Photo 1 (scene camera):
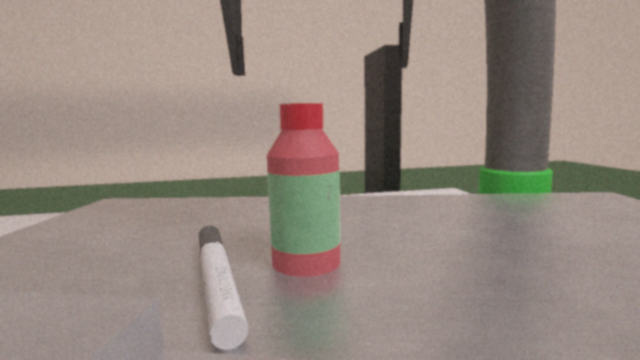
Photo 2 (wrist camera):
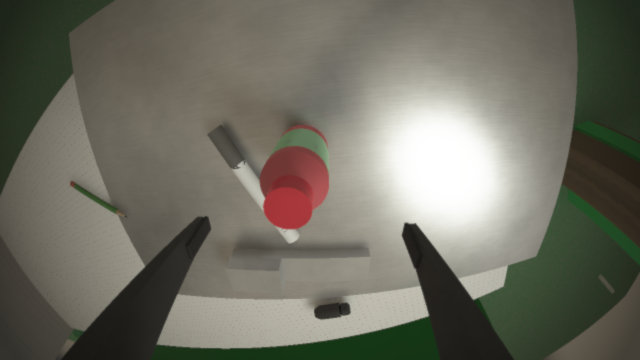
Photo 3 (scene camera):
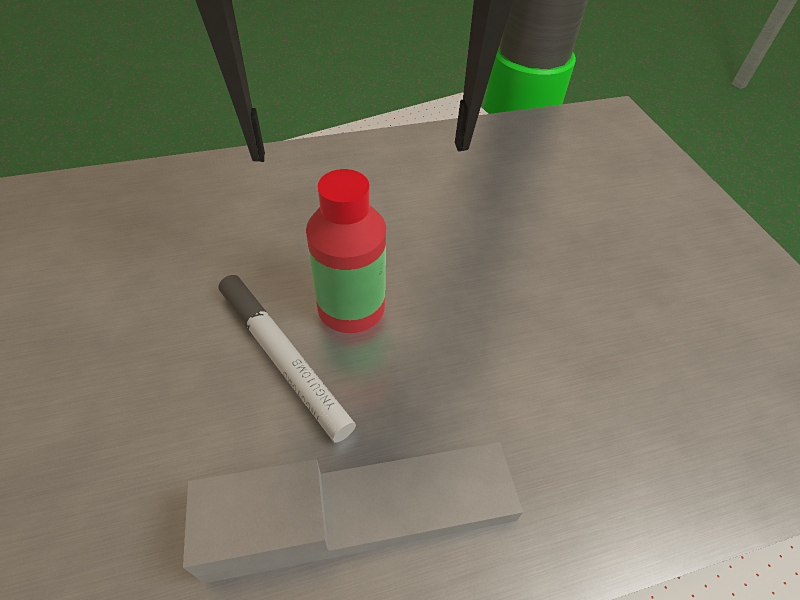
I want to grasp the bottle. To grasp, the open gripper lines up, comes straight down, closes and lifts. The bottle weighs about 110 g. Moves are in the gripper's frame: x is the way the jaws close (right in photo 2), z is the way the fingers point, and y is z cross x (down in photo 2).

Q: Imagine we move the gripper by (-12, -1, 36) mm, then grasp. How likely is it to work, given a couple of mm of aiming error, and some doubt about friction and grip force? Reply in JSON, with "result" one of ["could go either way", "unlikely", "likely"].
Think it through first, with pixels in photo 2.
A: Open fingertips: (215, 189) and (370, 193)
Their height above the table: 90 mm
Way in: clear.
The fingers overlap it by 17 mm from their tips.
Width at the pads: 27 mm
Once gripped, the pads press on it head-on.
Weight: about 110 g
Center of mass: (298, 168), 2 mm horizontally from the middle of where it's gripped
The pads can hold that.
Answer: {"result": "likely"}
